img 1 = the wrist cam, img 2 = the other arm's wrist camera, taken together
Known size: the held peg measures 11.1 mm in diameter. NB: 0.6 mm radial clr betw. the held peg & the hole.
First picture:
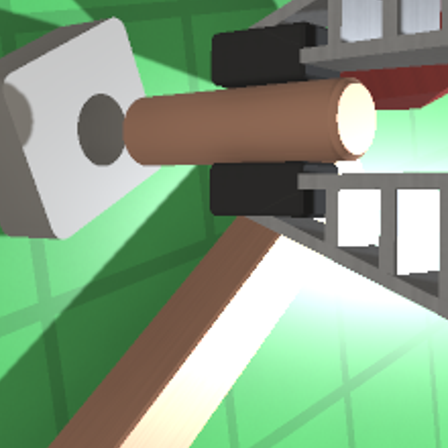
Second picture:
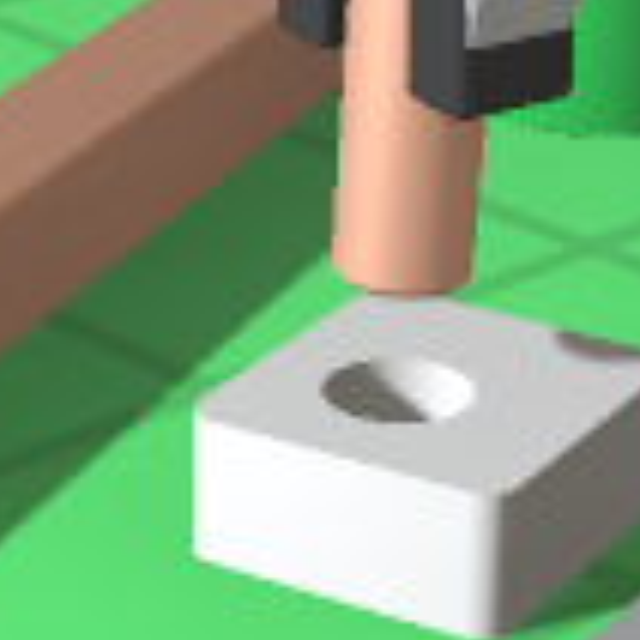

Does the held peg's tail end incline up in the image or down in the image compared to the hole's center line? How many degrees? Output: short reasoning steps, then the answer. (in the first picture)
Tip at (143, 131)
30 mm back along its center line: (301, 122)
If it were straight, that would be at (308, 122)
The difference has a component of 0.7 px up in the image
At about 7.22 px/mm, that's 0.7 / 7.22 = 0.1 mm
Its tail end leans asin(0.1 / 30) = 0° that way
So: 0 deg

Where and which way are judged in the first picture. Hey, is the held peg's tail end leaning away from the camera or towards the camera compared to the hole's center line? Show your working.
If it were straight, the held peg would be seen about 50° from end-on
It's seen about 47° from end-on
Its tail end leans 50 - 47 = 3° towards the camera, so its tip points away from the camera
So: towards
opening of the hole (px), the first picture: (102, 130)
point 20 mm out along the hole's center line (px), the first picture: (198, 124)
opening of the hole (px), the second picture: (398, 390)
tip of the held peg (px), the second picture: (401, 277)
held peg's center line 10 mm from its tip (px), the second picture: (410, 156)
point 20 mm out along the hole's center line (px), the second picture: (404, 154)
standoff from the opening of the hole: 9.4 mm
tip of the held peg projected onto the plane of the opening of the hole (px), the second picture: (398, 385)
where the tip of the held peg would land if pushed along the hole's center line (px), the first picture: (100, 134)
